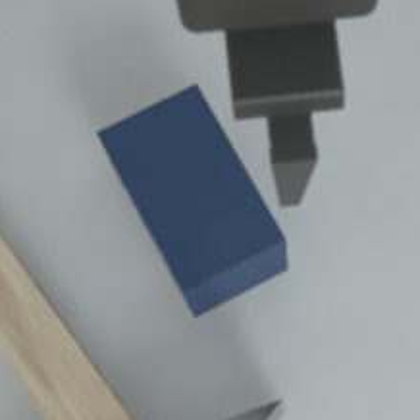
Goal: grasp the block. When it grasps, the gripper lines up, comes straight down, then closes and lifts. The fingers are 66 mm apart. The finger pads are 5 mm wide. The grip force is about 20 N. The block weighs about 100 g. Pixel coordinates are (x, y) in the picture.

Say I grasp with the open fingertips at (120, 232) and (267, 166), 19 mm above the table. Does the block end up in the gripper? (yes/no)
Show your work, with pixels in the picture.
Way in: clear.
The fingers overlap it by 15 mm from their tips.
Width at the pads: 44 mm
Once gripped, the pads press on it head-on.
Weight: about 100 g
Center of mass: (195, 203), 2 mm horizontally from the middle of where it's gripped
The pads can hold that.
Answer: yes
